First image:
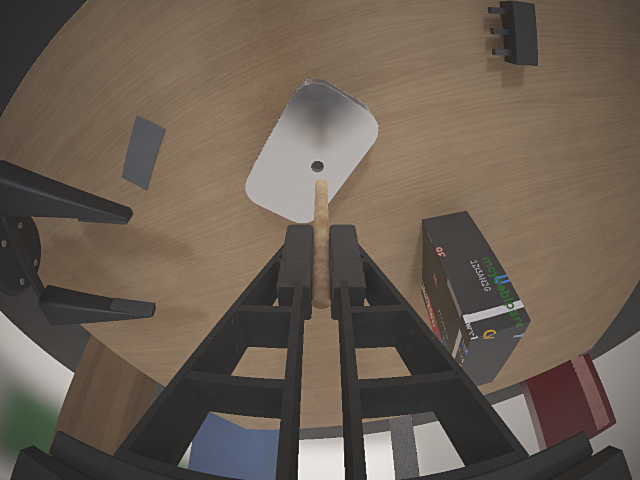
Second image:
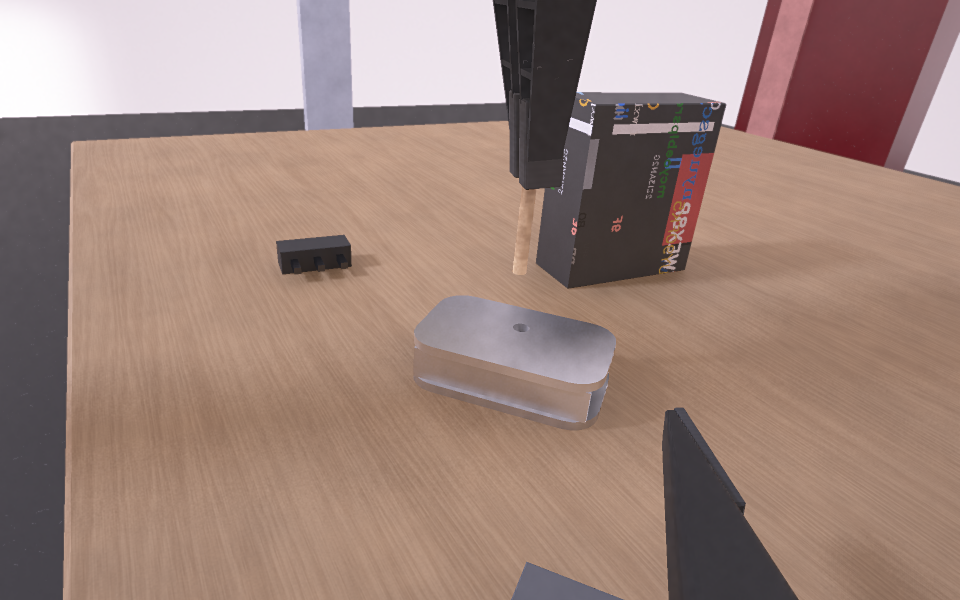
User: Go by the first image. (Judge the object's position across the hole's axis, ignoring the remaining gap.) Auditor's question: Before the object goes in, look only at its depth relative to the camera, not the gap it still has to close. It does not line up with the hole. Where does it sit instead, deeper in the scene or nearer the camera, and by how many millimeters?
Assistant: Nearer the camera, 2.7 mm

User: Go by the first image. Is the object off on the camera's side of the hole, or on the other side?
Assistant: the camera's side

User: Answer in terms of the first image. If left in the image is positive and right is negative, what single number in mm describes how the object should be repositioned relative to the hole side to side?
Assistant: +1.8 mm
